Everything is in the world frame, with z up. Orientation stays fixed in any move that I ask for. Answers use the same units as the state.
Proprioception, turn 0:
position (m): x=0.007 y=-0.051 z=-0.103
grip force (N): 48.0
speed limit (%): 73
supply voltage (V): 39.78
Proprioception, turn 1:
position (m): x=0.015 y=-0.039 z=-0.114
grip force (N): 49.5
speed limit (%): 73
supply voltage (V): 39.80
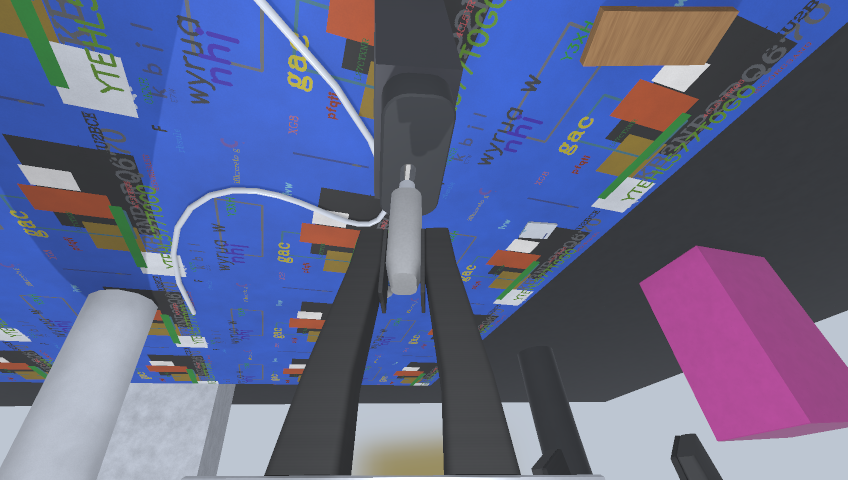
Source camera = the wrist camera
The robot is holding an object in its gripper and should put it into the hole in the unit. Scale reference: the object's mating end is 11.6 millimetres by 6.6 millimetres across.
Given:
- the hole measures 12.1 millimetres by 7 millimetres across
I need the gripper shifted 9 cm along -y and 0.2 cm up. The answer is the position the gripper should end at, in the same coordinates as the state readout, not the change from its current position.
x=0.015 y=-0.129 z=-0.112
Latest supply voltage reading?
39.80 V
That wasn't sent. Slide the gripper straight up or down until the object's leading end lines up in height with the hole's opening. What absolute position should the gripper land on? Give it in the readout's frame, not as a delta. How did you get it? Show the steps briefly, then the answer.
Now at x=0.015 y=-0.039 z=-0.114
Move by x=0.000 y=0.000 z=-0.016
x: 0.015 + 0.000 = 0.015
y: -0.039 + 0.000 = -0.039
z: -0.114 - 0.016 = -0.130
Answer: x=0.015 y=-0.039 z=-0.130
